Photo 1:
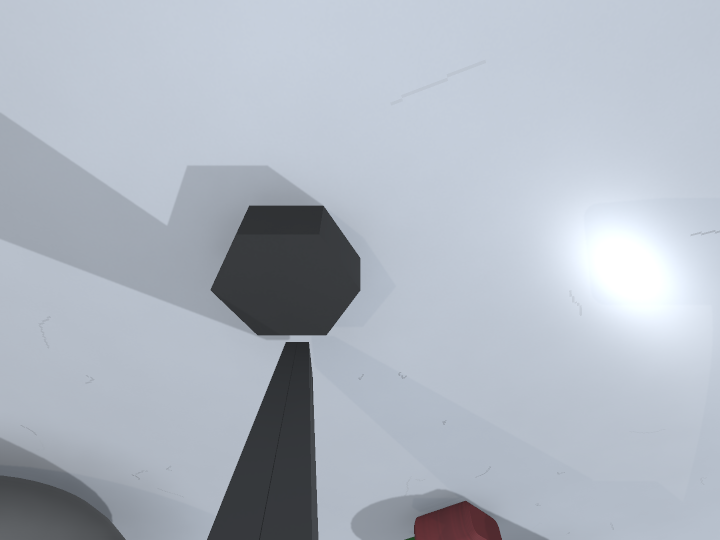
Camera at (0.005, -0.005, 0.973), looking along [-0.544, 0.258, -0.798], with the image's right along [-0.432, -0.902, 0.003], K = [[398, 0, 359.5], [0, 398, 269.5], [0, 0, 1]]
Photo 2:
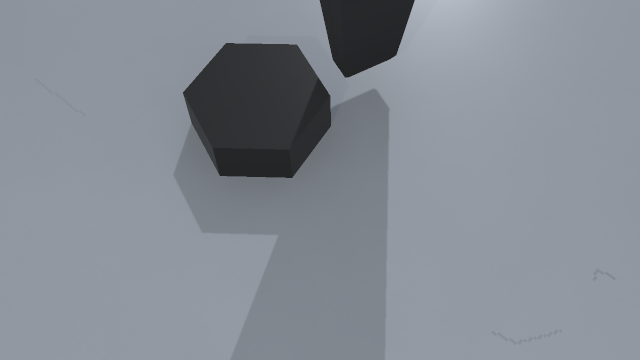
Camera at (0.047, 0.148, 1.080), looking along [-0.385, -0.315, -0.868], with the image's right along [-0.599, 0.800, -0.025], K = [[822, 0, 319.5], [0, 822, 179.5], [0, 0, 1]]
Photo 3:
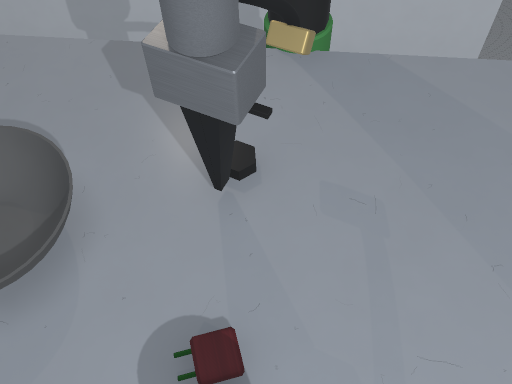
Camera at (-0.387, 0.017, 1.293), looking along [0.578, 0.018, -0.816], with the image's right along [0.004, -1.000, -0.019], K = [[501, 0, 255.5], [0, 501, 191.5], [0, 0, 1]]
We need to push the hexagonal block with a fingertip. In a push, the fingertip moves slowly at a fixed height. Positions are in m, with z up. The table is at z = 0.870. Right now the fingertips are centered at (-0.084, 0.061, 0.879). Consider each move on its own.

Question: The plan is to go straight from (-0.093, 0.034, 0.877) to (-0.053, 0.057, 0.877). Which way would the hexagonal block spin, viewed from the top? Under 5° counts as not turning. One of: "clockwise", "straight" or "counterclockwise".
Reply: clockwise

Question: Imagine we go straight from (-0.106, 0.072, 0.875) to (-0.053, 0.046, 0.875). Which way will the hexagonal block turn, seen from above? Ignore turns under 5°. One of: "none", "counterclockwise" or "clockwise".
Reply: none

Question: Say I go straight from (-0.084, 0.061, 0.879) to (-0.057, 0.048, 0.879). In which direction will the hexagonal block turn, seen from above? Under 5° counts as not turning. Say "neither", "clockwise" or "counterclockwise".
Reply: neither

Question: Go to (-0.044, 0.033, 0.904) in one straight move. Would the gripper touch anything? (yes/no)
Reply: yes

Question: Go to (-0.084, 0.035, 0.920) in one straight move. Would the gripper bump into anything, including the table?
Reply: No
